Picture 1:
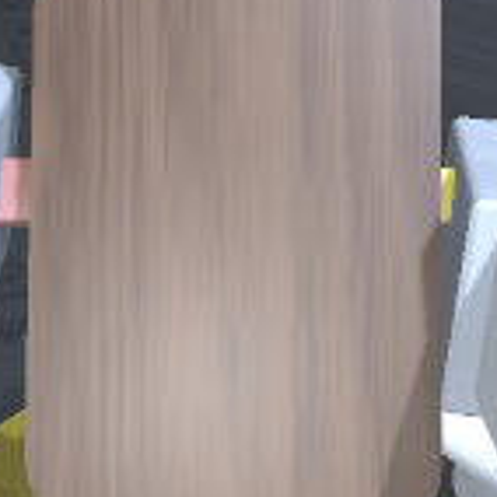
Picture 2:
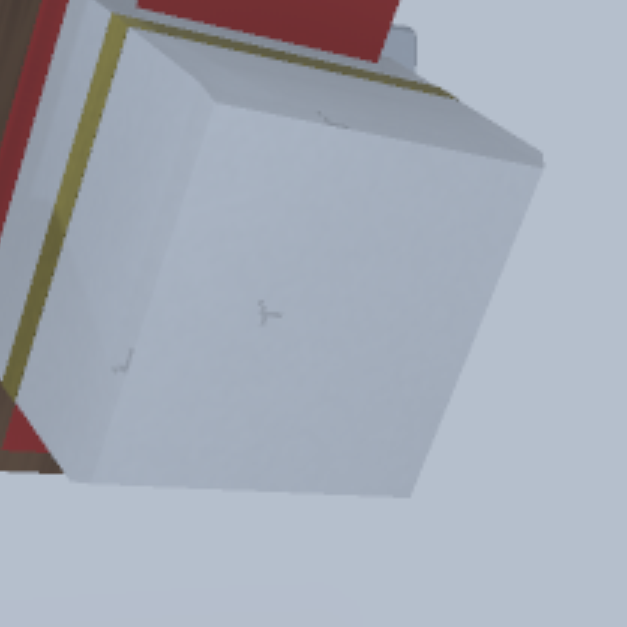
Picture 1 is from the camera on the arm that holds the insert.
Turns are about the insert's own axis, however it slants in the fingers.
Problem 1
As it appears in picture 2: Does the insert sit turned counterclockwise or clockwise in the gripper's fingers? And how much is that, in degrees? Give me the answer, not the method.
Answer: 6 degrees clockwise
